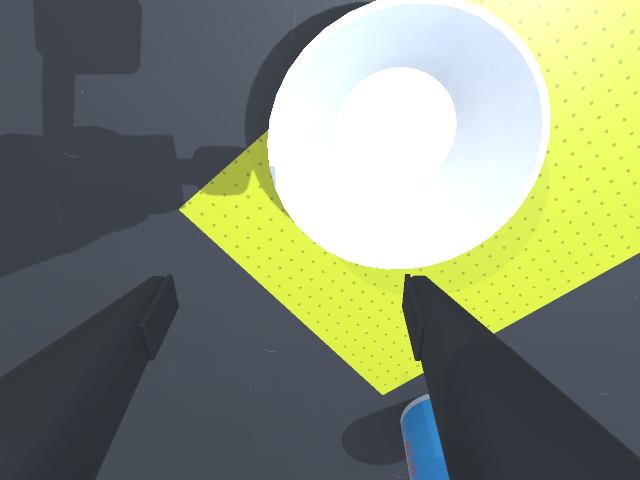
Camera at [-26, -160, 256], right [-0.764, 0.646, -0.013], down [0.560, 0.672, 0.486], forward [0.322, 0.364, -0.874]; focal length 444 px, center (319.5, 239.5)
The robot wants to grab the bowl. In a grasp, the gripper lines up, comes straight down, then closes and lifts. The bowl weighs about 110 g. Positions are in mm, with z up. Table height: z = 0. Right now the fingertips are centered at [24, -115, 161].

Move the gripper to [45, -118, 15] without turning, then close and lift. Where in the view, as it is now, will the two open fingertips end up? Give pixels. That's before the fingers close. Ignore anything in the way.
[224, 152] and [330, 151]

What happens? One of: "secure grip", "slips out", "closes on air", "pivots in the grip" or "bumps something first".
pivots in the grip
